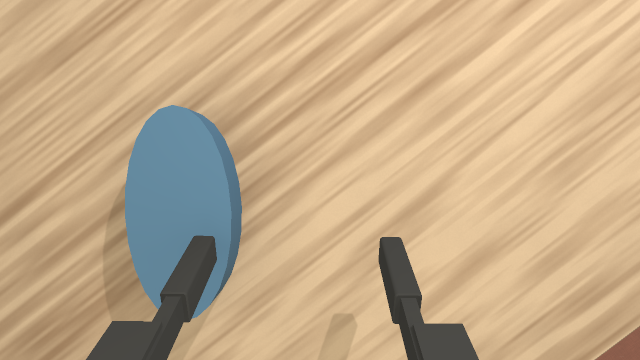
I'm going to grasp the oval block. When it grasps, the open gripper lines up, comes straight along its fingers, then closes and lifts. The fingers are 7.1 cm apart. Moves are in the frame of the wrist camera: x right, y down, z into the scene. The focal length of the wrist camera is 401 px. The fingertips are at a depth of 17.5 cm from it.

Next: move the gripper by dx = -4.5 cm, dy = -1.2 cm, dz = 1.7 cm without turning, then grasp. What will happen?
It's held firmly, and lifts cleanly.

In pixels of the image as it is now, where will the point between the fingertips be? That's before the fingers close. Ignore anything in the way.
[206, 217]

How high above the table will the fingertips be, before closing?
1.1 cm

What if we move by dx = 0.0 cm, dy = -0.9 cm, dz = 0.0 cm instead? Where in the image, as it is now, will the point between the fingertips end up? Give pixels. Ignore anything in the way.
[297, 227]
